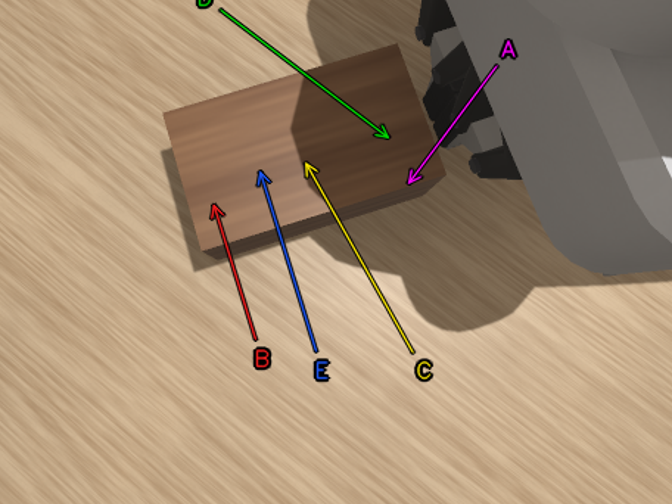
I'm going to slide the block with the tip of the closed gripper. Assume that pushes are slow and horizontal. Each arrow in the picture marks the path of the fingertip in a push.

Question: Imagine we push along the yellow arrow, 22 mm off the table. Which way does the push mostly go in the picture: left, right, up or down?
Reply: up

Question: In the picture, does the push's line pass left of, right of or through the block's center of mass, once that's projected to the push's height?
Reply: Through it

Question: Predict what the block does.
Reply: It slides along with almost no turn.
